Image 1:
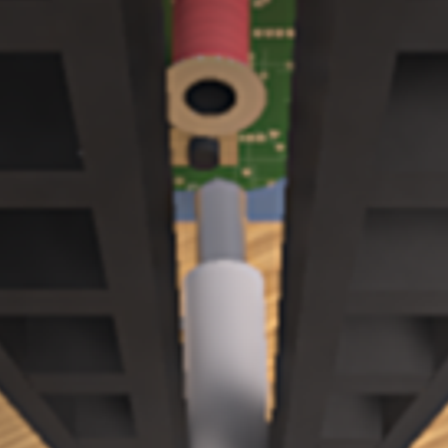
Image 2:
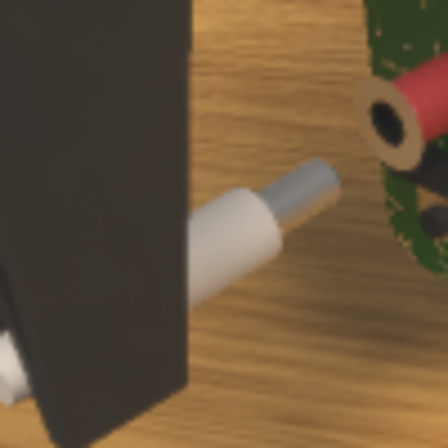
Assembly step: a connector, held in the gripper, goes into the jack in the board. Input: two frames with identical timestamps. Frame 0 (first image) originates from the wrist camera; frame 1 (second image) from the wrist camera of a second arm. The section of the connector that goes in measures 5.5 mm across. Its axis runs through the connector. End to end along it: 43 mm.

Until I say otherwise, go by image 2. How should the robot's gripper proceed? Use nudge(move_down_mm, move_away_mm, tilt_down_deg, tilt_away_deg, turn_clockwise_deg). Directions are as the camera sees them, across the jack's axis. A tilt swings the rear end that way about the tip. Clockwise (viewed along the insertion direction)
nudge(-2.2, -0.4, -2, 1, 0)
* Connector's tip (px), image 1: (219,191)
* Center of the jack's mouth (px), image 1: (210,97)
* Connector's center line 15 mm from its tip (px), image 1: (224,318)
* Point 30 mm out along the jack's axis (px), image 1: (209,351)
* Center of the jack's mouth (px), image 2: (387,123)
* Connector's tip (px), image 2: (329,177)
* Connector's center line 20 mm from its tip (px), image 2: (188,263)
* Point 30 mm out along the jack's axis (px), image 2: (174,239)
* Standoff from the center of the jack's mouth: 9.9 mm
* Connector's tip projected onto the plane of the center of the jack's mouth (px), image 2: (395,141)
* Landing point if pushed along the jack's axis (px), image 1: (219,110)

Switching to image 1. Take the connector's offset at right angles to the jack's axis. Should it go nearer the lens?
Yes

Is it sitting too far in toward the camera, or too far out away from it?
Too far out away from it
